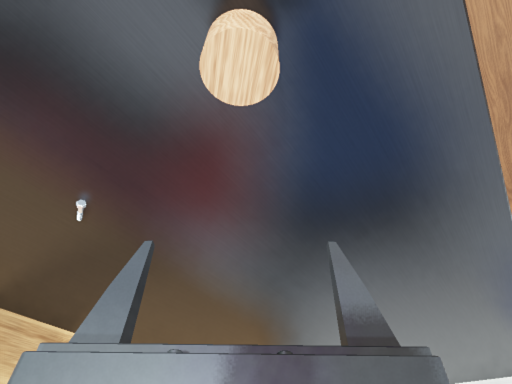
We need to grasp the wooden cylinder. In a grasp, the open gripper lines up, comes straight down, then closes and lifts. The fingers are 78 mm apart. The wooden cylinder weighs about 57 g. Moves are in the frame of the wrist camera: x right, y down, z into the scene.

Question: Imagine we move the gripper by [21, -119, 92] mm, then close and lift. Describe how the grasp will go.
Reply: A finger hits the wooden cylinder on the way in.
